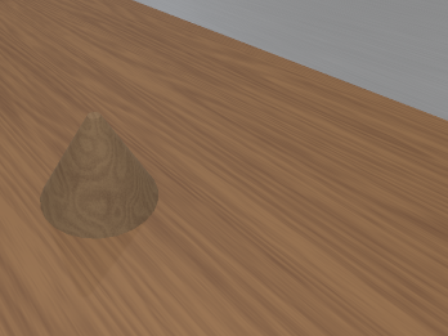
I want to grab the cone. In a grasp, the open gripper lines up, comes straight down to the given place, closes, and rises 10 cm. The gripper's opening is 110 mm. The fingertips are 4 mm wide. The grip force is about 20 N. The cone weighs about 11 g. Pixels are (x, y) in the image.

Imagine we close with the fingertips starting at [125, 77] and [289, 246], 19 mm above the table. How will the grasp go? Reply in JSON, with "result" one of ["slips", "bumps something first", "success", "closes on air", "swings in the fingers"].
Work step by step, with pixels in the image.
Way in: clear.
Between the pads: nothing. They close 19 mm to the side of it.
Answer: {"result": "closes on air"}
